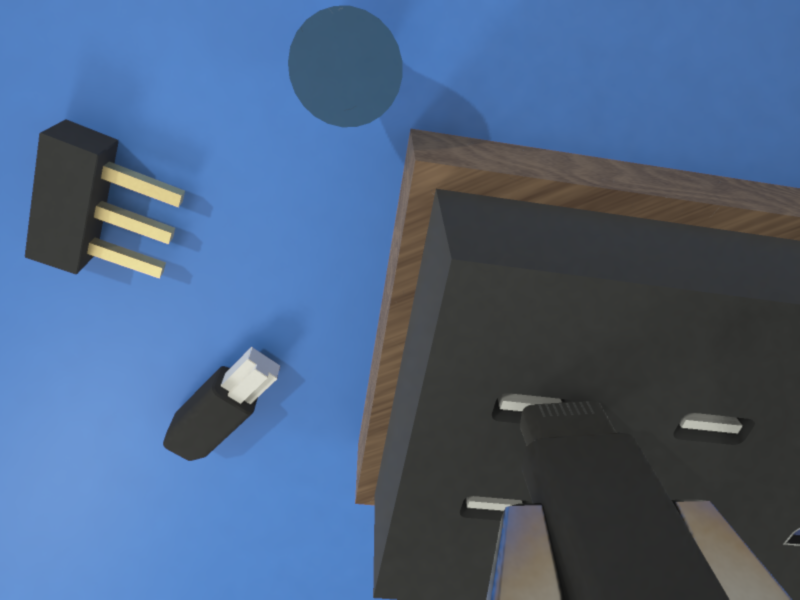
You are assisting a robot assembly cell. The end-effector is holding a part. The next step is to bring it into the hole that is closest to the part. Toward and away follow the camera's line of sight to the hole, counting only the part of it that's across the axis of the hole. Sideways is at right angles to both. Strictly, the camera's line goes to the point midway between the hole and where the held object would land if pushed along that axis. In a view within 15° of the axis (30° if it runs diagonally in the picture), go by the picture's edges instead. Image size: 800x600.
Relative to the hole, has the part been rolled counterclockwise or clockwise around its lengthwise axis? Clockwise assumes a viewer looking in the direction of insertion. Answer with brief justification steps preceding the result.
Across its tip, its midline runs from [520, 417] to [598, 412]
Matched to the hole, that would run from [521, 413] to [596, 417]
So it's rolled about 9° counterclockwise
Final answer: counterclockwise
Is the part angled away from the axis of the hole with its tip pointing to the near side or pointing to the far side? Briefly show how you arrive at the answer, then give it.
Tip at [559, 415]
30 mm back along its center line: [617, 542]
If it were straight, that would be at [607, 541]
The difference has a component of 3.3 px to the far side
At about 3.6 px/mm, that's 3.3 / 3.6 = 0.9 mm
Its tail end leans asin(0.9 / 30) = 2° that way, so its tip points to the near side
Final answer: near side
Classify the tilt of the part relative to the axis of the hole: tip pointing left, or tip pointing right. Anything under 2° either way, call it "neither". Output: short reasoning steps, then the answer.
Tip at [559, 415]
30 mm back along its center line: [617, 542]
If it were straight, that would be at [607, 541]
The difference has a component of 9.3 px right
At about 6.17 px/mm, that's 9.3 / 6.17 = 1.5 mm
Its tail end leans asin(1.5 / 30) = 3° that way, so its tip points left
Final answer: left
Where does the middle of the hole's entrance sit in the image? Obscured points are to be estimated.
[532, 410]
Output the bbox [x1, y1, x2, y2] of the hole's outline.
[489, 392, 577, 428]
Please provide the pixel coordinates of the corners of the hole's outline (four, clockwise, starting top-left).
[498, 392], [577, 400], [565, 428], [489, 420]
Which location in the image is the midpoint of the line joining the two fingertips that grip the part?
[603, 505]
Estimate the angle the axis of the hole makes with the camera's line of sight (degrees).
45°
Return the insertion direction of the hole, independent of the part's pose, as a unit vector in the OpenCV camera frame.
[-0.03, -0.53, 0.85]
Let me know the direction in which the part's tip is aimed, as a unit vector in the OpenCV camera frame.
[-0.08, -0.53, 0.84]
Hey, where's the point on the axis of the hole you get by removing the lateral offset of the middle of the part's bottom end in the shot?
[534, 416]
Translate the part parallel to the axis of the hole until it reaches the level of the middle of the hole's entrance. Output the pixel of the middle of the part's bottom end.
[557, 409]
